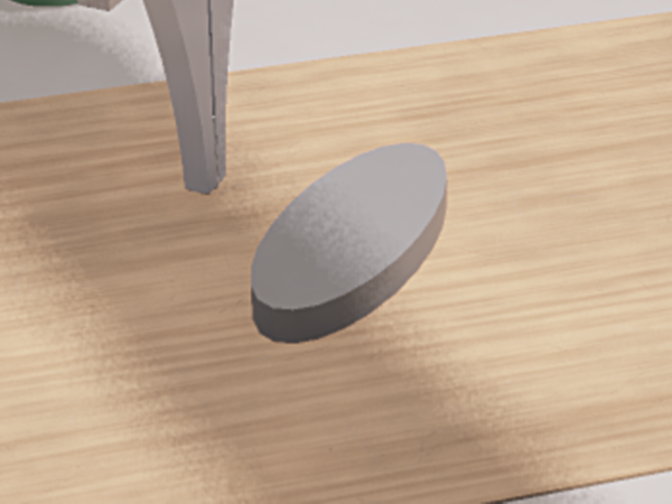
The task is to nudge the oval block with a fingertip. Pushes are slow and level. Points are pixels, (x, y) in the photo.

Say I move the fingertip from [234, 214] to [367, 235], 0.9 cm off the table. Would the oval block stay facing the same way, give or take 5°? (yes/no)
yes
